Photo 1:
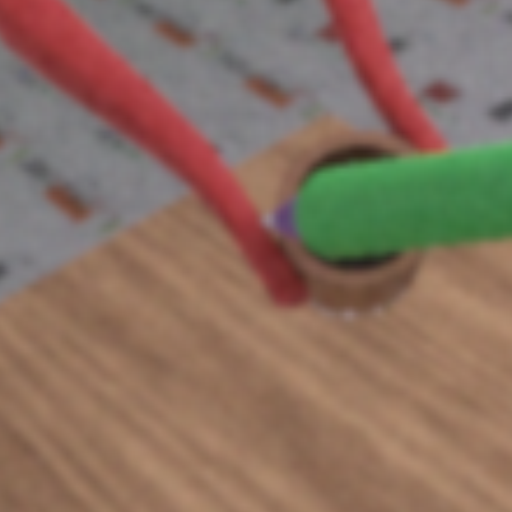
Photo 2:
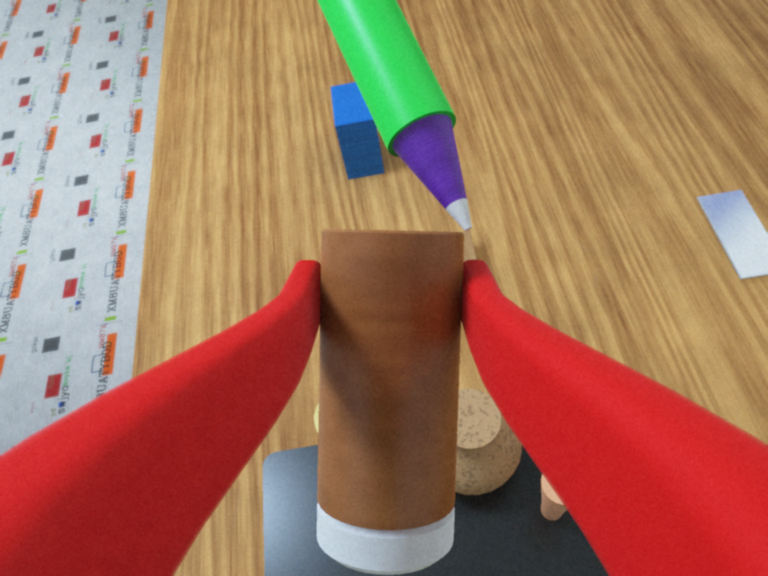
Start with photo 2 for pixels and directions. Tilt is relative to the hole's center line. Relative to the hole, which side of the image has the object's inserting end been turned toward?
Right
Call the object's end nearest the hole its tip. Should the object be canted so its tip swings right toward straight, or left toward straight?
Left
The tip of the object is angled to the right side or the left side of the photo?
It is angled to the right side.
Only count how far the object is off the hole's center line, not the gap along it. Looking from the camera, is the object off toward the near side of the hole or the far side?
Near side
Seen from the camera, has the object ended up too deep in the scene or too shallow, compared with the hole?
Too shallow
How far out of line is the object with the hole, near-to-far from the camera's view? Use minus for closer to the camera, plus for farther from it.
-4.5 mm
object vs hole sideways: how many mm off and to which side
11.6 mm, right
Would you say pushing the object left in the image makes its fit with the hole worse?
No
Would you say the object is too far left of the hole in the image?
No
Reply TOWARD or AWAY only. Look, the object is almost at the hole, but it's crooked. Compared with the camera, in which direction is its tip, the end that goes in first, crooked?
TOWARD
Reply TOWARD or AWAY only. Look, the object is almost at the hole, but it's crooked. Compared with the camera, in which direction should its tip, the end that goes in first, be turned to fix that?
AWAY
